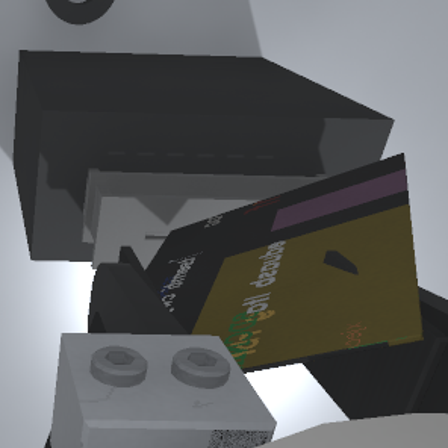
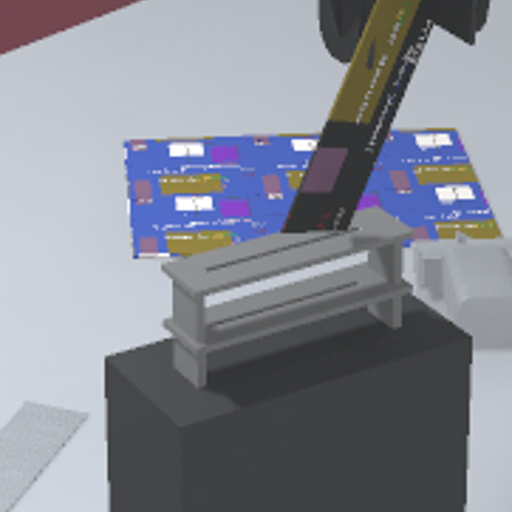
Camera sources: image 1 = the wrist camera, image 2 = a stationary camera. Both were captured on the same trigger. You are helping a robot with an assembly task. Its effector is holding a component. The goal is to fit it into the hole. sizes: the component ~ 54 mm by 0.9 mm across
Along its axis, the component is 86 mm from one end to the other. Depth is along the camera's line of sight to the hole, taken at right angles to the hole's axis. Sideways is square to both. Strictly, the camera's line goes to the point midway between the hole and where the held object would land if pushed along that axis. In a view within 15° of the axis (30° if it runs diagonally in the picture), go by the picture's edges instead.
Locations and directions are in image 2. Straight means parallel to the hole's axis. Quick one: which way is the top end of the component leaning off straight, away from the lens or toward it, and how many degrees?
Away from the lens, 16.2°
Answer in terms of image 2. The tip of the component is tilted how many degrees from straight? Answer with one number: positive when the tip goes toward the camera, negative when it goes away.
+16.2°
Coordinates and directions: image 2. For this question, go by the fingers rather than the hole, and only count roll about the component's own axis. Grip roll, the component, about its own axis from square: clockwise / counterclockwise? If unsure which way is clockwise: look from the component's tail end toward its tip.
counterclockwise
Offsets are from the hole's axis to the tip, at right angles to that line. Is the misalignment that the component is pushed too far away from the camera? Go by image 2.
No
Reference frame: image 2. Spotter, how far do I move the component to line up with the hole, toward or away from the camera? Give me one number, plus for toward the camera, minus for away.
-13.0 mm
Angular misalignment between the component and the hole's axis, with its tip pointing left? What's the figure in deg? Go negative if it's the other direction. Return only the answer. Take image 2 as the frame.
22.0
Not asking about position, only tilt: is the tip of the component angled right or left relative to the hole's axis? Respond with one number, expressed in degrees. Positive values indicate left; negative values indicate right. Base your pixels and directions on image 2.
22.0
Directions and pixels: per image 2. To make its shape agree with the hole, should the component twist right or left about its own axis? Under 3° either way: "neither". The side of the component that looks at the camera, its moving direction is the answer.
left
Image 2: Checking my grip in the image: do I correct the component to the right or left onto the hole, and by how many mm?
Left, 9.1 mm
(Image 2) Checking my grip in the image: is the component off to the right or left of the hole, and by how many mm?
Right, 9.1 mm
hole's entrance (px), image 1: (245, 237)
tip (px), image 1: (276, 196)
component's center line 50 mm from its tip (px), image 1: (246, 280)
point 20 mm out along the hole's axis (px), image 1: (273, 269)
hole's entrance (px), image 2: (284, 248)
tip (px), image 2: (314, 231)
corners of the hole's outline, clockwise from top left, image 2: (206, 268), (356, 227), (359, 229), (209, 270)
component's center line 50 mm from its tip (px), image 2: (379, 75)
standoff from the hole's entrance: 12.2 mm
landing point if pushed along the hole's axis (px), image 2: (314, 268)
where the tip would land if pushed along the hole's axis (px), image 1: (258, 180)
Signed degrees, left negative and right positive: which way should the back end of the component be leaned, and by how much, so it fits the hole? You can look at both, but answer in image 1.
+17.5°
